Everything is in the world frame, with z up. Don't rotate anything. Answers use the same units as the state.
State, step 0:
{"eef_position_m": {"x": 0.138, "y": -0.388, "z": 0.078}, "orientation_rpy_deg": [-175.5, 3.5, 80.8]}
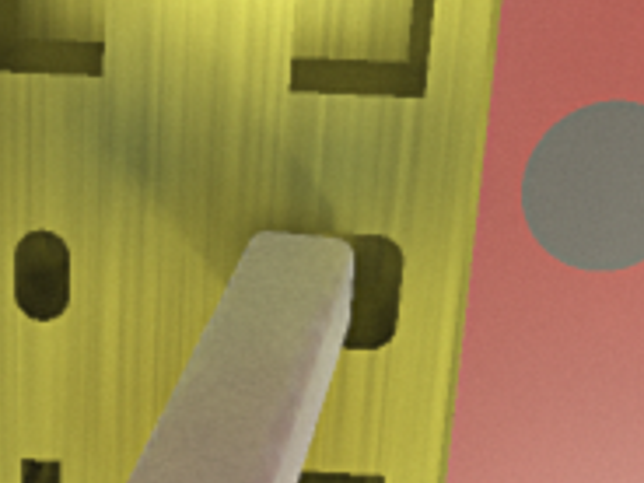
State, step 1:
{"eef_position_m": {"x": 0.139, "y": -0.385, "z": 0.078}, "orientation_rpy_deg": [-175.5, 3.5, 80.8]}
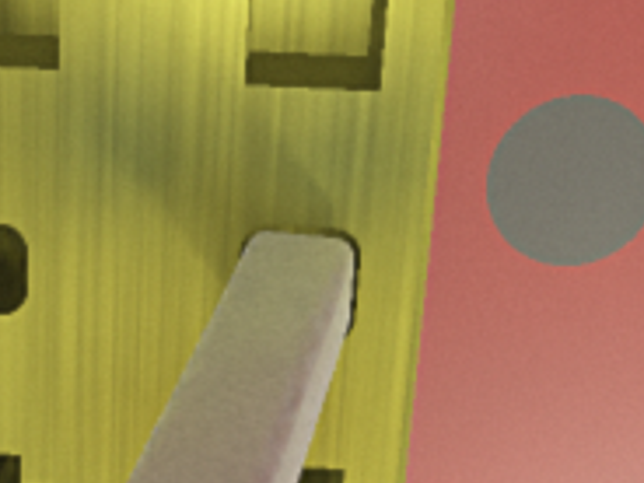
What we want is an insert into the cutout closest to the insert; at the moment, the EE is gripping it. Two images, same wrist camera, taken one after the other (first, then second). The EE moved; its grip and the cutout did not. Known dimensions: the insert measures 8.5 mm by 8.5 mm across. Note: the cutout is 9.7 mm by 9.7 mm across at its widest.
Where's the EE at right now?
{"x": 0.139, "y": -0.385, "z": 0.078}

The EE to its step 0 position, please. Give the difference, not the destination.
{"x": -0.001, "y": -0.003, "z": 0.000}
